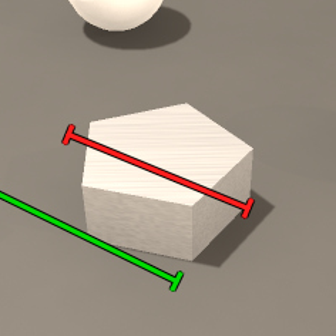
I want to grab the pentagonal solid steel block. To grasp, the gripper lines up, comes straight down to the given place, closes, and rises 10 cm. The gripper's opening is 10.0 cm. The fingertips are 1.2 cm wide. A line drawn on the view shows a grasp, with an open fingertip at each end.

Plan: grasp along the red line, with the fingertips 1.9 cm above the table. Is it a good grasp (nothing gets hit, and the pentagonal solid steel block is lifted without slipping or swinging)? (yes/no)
yes
